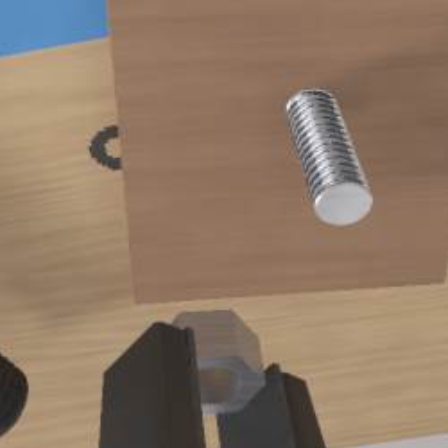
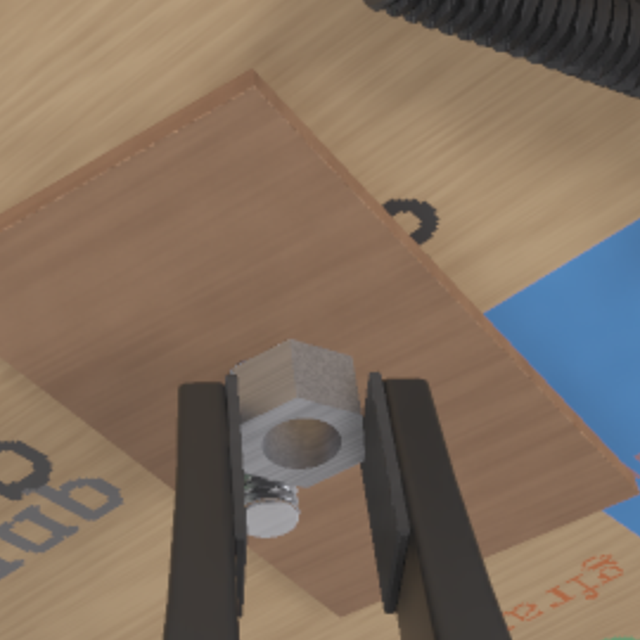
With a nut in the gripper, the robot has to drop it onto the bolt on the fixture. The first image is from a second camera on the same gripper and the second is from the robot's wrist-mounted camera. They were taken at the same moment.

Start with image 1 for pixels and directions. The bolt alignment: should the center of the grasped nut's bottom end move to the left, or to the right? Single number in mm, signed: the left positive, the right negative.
-22.2
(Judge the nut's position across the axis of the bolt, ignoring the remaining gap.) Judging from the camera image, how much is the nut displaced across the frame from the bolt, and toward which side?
22.2 mm toward the left
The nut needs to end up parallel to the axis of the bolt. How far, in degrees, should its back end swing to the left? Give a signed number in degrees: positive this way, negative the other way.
-1
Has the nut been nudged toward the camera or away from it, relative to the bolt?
Away from it
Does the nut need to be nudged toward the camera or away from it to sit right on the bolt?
Toward it
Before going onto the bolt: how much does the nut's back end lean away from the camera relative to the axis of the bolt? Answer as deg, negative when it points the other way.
+1
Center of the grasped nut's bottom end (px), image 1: (206, 338)
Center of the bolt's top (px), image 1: (343, 205)
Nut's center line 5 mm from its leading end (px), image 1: (210, 373)
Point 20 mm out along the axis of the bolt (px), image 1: (392, 349)
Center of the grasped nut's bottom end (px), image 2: (294, 382)
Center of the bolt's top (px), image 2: (268, 520)
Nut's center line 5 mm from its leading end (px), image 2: (299, 427)
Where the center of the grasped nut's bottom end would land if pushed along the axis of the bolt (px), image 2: (292, 365)
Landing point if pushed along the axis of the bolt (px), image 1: (204, 325)
